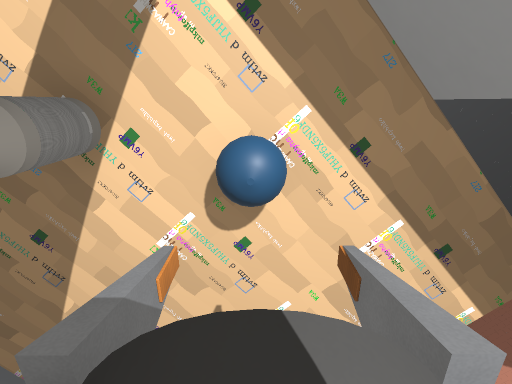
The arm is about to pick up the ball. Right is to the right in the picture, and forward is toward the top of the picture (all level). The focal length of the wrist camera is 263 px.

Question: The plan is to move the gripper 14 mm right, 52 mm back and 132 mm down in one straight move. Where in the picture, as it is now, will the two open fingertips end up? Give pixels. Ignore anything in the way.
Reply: [235, 227] and [307, 226]

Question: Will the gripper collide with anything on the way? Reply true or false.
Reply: false
